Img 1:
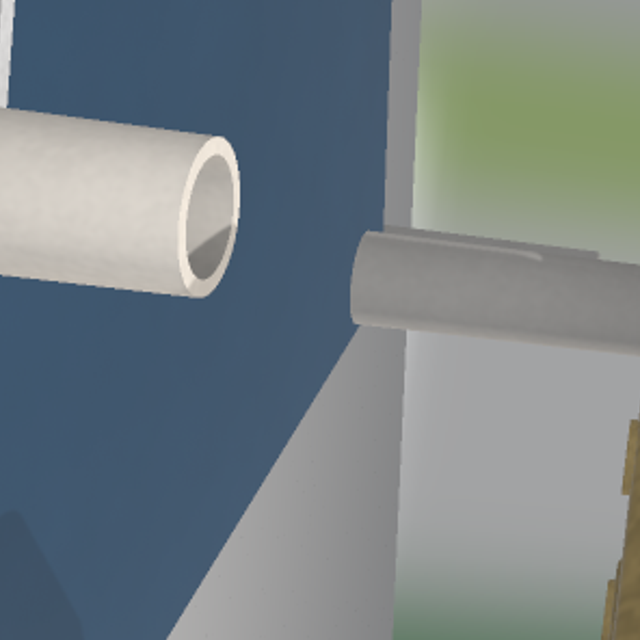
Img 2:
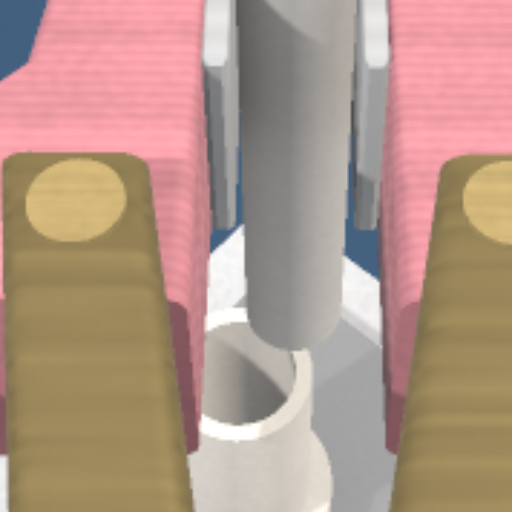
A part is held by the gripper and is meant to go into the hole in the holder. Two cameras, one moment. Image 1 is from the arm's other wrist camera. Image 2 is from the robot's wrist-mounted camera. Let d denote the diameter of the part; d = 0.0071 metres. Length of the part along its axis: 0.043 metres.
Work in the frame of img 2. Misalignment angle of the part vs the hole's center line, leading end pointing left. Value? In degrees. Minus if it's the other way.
0
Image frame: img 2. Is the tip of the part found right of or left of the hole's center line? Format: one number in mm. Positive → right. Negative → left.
4.2
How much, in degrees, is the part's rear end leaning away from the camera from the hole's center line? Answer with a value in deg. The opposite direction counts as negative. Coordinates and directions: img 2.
0
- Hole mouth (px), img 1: (210, 217)
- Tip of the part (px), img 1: (362, 277)
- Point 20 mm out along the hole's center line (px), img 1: (496, 253)
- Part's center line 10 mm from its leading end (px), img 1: (498, 293)
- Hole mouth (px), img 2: (239, 372)
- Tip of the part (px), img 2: (293, 308)
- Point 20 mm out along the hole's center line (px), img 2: (233, 232)
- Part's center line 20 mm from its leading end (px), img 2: (295, 148)
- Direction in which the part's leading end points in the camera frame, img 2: [-0.02, 0.68, 0.73]
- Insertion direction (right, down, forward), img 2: [-0.02, 0.68, 0.73]
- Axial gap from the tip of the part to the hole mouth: 10.2 mm
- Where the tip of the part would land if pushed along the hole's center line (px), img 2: (293, 374)
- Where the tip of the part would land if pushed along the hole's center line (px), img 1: (220, 260)
